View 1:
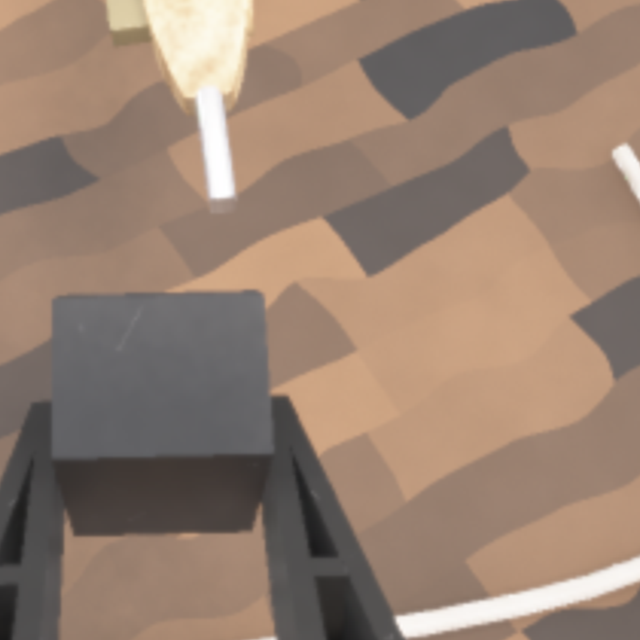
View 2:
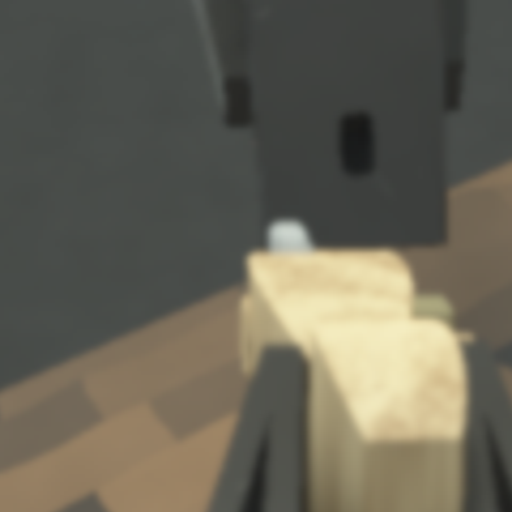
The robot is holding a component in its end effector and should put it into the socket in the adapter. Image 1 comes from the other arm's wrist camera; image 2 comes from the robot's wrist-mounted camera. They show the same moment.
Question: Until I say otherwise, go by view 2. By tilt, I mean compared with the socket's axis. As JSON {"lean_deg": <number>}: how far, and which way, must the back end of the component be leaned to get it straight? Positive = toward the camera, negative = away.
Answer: {"lean_deg": -9}

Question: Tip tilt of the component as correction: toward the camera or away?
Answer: As correction, the tip should be tilted 9° toward the camera.

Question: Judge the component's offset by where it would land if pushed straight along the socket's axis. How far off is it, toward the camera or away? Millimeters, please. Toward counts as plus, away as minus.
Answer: -2 mm

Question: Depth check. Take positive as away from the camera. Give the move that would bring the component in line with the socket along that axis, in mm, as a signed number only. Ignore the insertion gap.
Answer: -2

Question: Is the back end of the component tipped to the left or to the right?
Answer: right

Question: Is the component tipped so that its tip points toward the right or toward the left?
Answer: Its tip points toward the left.

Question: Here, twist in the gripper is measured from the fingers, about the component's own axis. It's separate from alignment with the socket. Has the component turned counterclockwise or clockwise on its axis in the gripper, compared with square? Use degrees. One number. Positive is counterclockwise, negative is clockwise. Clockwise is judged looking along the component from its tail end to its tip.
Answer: -2
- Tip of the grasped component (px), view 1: x=222, y=205
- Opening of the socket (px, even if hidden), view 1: x=152, y=358
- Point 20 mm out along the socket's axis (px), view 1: x=148, y=196
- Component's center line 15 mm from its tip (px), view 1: x=206, y=85
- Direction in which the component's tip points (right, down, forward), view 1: [0.11, 0.97, -0.22]
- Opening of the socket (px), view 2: x=357, y=144
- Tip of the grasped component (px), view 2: x=286, y=257
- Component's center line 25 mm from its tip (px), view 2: x=322, y=336
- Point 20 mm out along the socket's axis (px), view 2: x=374, y=222
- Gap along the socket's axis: 20 mm
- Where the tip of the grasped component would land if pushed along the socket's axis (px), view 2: x=277, y=175
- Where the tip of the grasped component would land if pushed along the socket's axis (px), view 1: x=230, y=365
